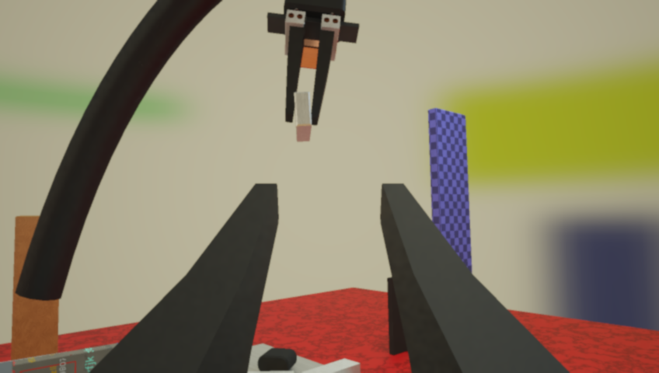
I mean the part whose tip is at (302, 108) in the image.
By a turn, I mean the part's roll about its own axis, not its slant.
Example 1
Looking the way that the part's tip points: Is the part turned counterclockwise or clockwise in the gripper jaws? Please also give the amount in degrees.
10° clockwise
